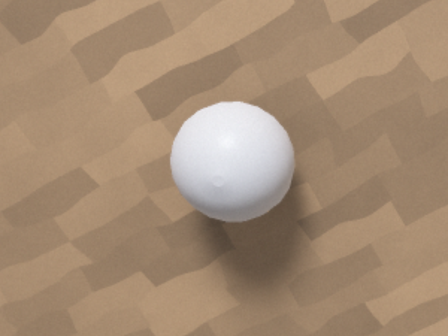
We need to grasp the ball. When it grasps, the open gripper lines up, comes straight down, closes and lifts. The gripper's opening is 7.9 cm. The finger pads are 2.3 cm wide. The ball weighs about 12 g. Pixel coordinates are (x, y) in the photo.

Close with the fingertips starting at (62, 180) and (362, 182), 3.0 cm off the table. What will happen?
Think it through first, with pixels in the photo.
Way in: clear.
The fingers overlap it by 0.3 cm from their tips.
They meet a corner or a slope.
That's too steep for friction to hold.
Answer: It slips out of the fingers as they lift.
